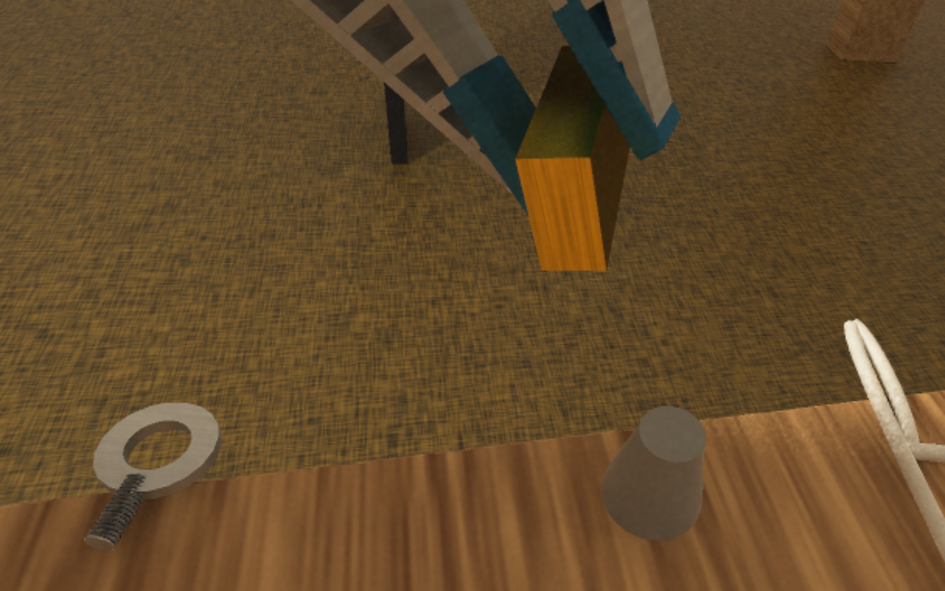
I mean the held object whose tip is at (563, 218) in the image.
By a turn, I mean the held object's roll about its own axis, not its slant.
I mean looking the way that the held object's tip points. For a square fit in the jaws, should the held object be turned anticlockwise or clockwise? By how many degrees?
clockwise, 29°
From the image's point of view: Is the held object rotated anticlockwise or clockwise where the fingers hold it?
clockwise
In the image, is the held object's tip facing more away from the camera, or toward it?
toward
